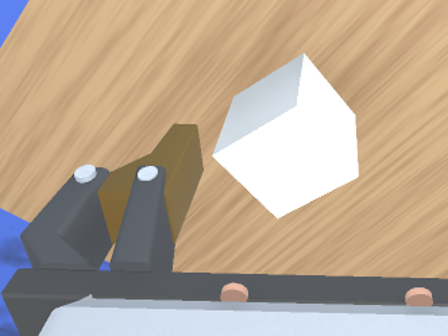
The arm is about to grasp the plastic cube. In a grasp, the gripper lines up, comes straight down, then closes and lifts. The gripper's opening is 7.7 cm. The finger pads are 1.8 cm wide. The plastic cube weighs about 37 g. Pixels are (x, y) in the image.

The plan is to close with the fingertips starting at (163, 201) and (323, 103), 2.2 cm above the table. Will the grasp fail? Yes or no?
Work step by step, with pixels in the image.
Way in: clear.
The fingers overlap it by 1.2 cm from their tips.
Width at the pads: 3.4 cm
Once gripped, the pads press on it head-on.
Weight: about 37 g
Center of mass: (291, 133), 0.6 cm horizontally from the middle of where it's gripped
The pads can hold that.
Answer: No
